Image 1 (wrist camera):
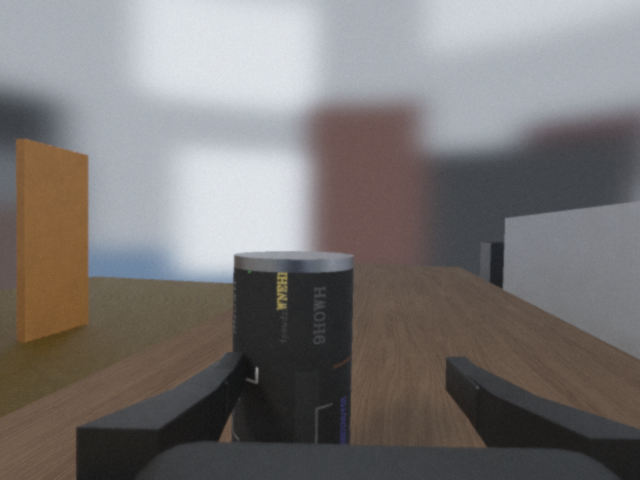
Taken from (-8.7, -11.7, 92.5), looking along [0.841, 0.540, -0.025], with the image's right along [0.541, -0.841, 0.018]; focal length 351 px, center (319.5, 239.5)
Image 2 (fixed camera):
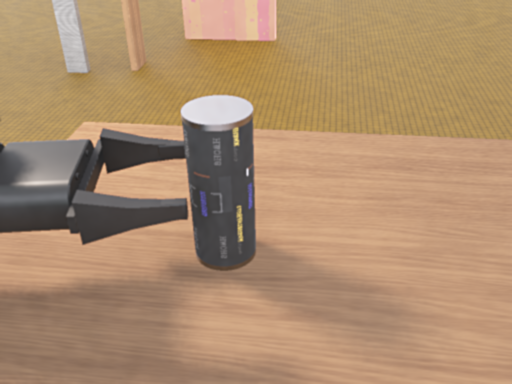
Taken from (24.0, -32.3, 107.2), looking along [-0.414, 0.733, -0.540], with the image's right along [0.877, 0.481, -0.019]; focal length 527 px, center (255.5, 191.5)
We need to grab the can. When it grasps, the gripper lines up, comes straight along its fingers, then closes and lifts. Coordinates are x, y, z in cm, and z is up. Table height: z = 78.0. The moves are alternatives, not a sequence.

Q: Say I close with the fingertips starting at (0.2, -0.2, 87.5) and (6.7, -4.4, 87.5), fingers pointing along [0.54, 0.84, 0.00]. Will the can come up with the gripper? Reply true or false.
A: true

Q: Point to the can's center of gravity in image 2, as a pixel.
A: (221, 186)

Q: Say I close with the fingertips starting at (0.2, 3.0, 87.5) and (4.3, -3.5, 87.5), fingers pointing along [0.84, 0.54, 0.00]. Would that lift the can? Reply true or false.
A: false

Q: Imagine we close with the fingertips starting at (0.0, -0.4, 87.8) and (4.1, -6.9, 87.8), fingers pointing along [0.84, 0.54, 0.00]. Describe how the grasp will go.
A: It slips out as the fingers close.

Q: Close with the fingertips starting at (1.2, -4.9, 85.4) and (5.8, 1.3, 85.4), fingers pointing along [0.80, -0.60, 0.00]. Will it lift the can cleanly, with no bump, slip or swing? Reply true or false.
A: true

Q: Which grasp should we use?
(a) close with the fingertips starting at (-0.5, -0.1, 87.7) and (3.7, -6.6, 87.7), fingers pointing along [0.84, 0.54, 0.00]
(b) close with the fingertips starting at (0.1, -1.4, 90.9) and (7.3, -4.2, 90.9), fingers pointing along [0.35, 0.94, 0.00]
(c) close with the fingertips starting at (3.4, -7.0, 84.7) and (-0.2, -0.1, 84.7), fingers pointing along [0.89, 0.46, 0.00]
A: (b)

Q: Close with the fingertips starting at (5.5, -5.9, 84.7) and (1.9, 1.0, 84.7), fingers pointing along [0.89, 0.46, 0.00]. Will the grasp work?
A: Yes.

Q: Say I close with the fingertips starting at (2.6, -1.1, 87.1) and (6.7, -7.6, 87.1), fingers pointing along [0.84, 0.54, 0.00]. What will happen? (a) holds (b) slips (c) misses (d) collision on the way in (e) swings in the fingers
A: d

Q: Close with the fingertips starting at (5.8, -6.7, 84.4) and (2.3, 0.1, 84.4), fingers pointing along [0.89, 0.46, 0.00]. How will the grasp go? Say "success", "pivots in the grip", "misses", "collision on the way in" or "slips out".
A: success
